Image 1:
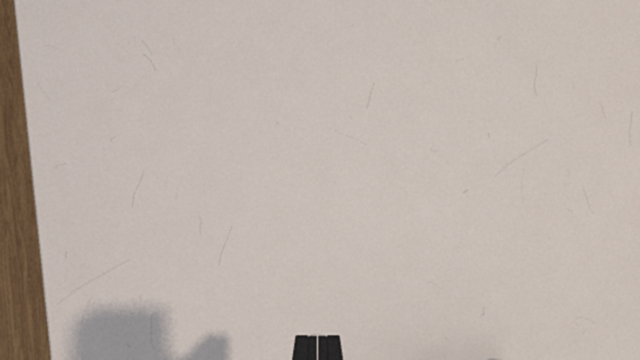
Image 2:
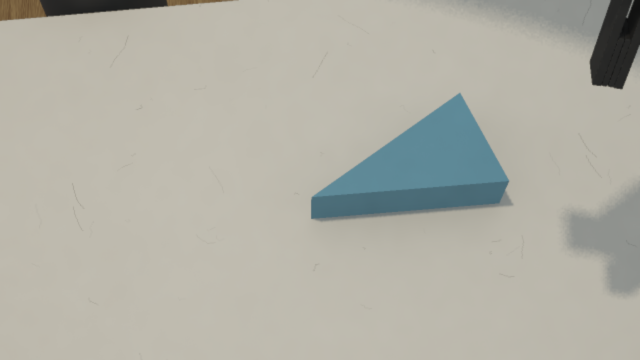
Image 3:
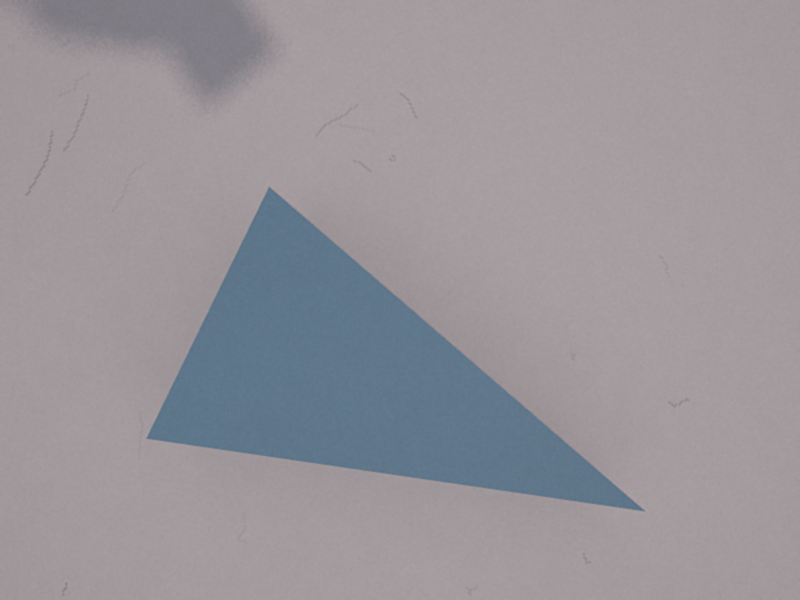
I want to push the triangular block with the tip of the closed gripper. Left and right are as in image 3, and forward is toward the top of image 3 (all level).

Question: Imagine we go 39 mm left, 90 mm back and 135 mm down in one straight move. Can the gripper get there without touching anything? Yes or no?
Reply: Yes
